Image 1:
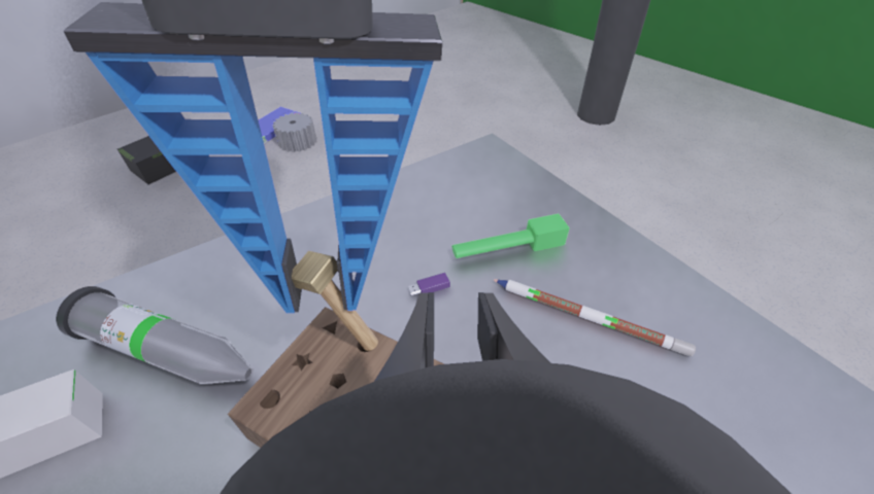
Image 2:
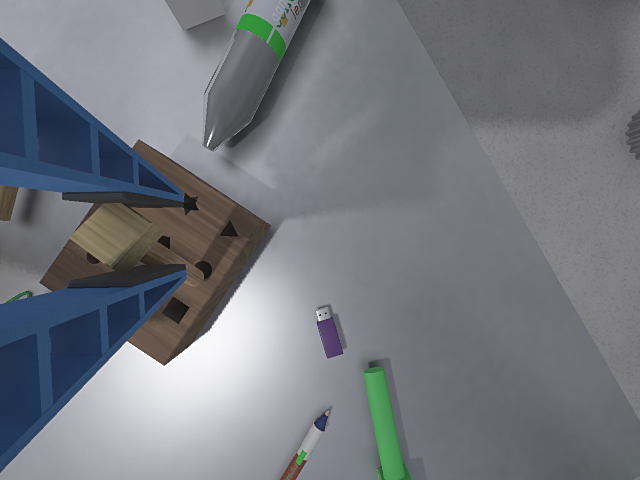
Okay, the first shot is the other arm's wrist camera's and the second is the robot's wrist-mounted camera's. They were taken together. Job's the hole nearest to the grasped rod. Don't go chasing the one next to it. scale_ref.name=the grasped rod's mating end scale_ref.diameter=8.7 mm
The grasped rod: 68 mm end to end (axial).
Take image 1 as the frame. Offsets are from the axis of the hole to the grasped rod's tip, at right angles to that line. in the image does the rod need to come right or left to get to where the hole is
left

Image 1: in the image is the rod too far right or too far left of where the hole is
too far right

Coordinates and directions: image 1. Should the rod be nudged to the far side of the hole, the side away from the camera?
Yes

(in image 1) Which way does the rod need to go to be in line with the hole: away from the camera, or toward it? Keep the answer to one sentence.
It needs to go away from the camera.

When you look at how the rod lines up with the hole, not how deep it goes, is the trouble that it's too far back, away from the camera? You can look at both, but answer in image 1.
No

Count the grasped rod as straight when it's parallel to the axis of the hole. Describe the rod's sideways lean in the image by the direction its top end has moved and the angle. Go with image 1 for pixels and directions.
Left, 17°

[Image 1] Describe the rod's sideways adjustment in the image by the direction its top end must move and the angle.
Right, 17°
